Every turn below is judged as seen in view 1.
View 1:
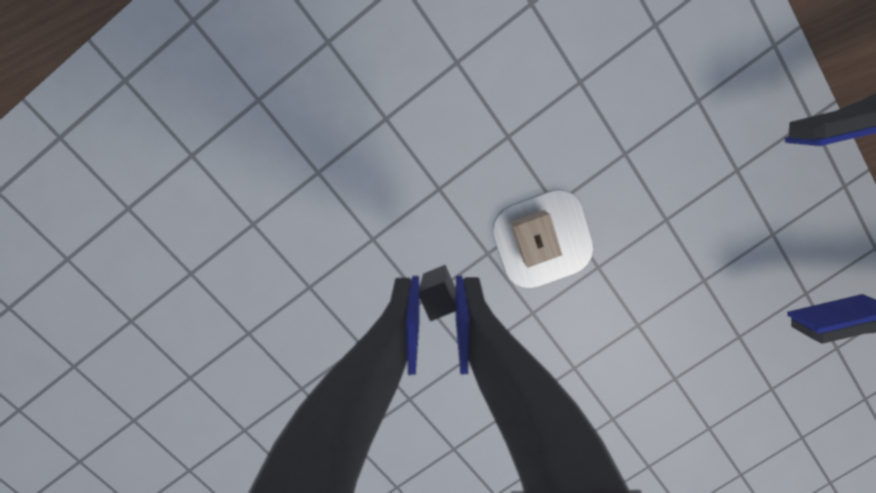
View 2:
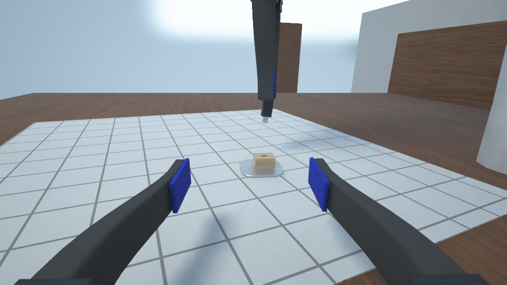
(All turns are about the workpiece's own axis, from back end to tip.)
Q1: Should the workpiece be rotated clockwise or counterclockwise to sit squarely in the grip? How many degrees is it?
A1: Clockwise, 22.7°
